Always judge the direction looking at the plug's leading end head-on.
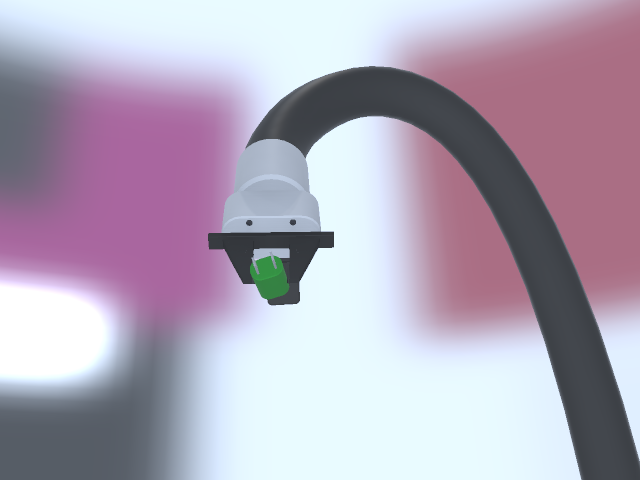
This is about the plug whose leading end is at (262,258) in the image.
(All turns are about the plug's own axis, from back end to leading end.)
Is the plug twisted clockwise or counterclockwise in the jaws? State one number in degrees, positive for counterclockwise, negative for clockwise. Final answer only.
16
